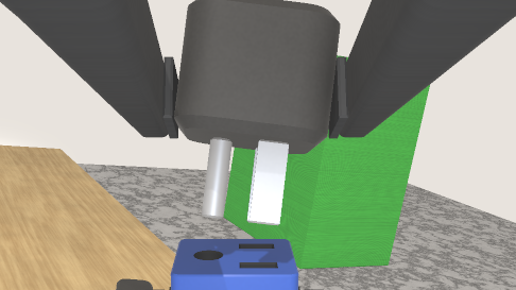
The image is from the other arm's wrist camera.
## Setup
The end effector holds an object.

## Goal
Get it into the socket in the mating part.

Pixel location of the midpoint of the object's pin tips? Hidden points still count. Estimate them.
(238,221)
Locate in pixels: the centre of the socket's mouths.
(234,255)
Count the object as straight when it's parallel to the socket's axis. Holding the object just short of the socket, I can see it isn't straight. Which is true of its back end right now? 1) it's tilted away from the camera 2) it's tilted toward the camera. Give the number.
1
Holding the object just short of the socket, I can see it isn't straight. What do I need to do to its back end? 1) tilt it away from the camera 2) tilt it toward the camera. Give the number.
2
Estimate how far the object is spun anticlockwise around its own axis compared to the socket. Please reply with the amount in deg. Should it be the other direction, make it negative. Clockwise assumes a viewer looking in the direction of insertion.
0.0
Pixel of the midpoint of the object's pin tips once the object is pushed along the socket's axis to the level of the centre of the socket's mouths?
(238,258)
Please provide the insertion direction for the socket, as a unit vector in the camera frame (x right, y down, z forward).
[0.00, 0.96, 0.27]
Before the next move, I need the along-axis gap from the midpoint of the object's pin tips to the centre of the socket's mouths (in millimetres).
8.6
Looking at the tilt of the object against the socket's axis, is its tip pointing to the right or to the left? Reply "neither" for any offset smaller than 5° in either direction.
Left
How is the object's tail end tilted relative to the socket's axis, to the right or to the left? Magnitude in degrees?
6.8° right
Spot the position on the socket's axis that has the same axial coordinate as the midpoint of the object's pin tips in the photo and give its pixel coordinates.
(234,218)
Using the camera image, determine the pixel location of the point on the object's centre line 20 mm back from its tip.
(249,130)
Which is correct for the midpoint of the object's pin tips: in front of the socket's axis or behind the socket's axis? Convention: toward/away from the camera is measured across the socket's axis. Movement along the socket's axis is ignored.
In front
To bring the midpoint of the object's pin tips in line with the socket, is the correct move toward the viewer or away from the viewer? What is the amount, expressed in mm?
2.1 mm away
